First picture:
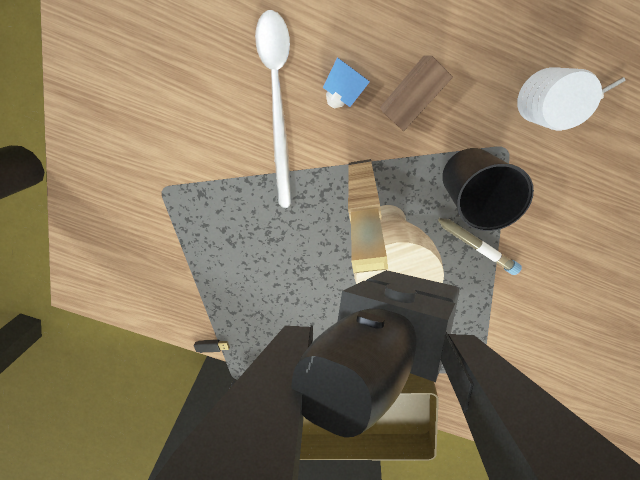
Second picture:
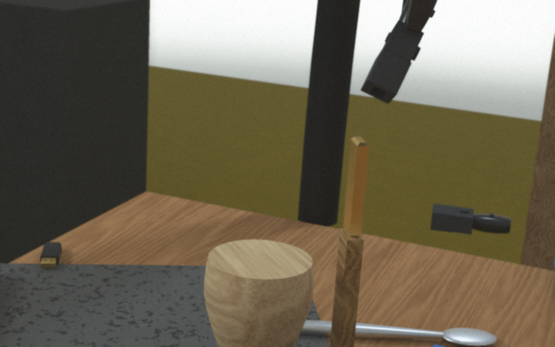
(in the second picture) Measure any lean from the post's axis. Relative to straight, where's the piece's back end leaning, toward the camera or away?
It's leaning away from the camera.
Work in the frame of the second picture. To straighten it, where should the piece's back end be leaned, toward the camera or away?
It should be leaned toward the camera.
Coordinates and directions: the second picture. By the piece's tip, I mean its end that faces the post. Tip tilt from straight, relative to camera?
27° toward the camera.
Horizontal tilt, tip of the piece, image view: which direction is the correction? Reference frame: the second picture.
Right
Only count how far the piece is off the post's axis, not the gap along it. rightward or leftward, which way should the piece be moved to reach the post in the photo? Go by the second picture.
leftward
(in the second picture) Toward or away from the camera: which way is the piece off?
Toward the camera
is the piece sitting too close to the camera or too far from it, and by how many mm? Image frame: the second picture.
too close to the camera, 14.8 mm
